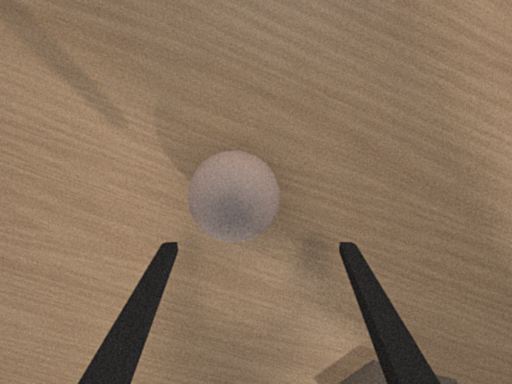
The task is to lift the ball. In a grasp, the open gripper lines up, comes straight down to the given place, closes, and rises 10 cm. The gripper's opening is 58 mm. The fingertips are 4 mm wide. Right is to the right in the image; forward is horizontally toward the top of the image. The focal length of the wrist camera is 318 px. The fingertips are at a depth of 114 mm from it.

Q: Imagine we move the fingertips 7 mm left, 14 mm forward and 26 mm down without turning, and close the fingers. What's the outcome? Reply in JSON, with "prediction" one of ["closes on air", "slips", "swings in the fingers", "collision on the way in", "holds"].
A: {"prediction": "holds"}

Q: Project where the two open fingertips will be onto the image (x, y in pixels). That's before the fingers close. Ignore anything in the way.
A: [172, 182] and [312, 181]
